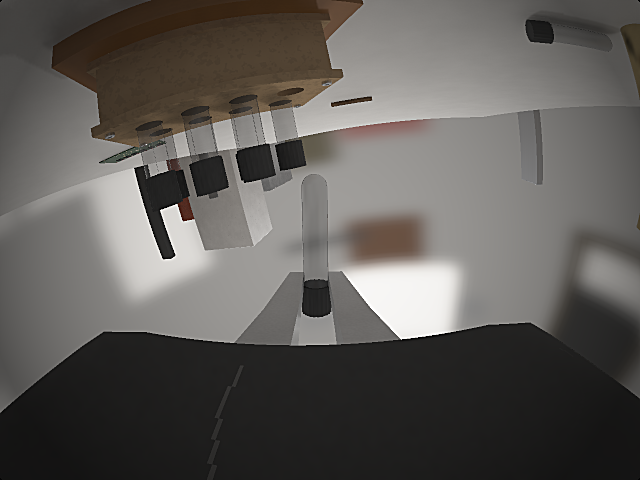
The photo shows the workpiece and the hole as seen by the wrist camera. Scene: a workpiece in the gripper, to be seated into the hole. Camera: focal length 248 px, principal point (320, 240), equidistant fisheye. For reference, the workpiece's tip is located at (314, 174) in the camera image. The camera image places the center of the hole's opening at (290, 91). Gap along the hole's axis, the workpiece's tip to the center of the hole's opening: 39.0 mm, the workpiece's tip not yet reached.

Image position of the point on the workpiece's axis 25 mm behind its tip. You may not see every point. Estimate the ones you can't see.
(315, 230)

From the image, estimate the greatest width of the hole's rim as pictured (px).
28

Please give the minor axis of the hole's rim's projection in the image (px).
6

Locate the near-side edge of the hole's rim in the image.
(289, 88)

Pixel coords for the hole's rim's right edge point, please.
(304, 89)

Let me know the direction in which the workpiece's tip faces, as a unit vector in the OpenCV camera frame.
[-0.02, -0.99, -0.17]

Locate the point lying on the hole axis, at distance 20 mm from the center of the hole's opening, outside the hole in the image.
(298, 133)

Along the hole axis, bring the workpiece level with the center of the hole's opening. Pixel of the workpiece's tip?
(297, 88)

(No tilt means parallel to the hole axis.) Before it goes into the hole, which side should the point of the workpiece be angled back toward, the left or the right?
It should be angled back toward the left.

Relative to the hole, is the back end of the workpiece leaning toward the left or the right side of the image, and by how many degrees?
Toward the left side, 10 degrees

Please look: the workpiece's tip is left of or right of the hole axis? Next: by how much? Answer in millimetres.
3.3 mm right

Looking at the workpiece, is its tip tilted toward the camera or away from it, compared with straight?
away

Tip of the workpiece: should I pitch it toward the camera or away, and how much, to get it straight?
Toward, 11°

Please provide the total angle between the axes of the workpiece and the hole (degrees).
15
